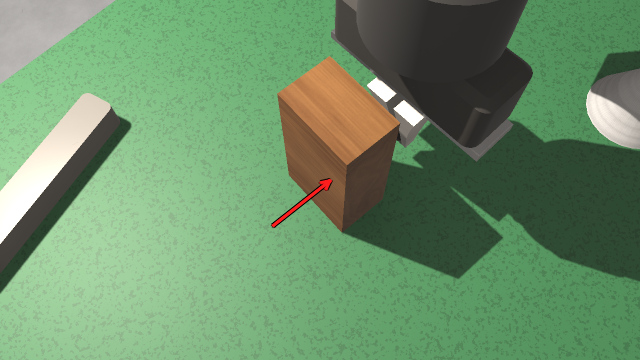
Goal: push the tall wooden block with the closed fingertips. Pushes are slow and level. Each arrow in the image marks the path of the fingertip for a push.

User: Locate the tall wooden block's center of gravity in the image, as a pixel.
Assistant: (336, 152)
